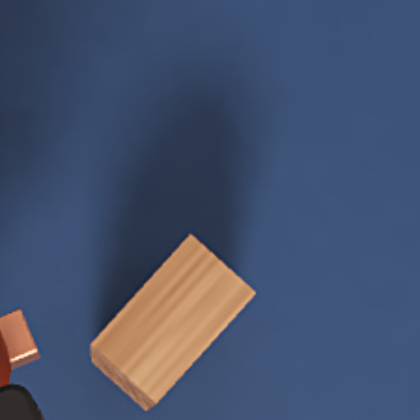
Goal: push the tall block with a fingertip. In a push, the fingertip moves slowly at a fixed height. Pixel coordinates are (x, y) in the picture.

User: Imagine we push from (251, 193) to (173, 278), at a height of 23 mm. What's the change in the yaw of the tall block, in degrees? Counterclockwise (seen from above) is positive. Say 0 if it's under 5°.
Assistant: 11
